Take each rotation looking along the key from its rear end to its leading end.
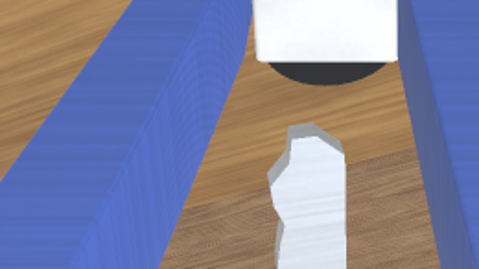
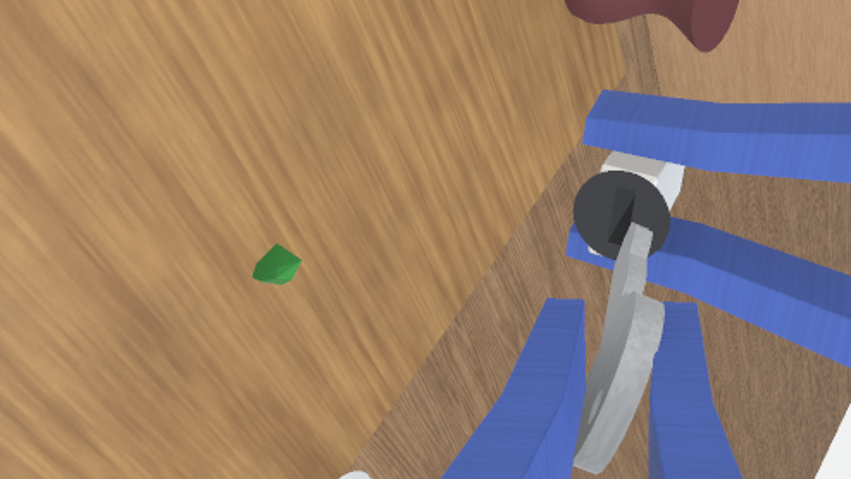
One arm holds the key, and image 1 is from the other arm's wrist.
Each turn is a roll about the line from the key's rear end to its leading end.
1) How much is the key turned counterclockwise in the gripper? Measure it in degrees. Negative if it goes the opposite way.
-23
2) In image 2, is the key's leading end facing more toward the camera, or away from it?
Away
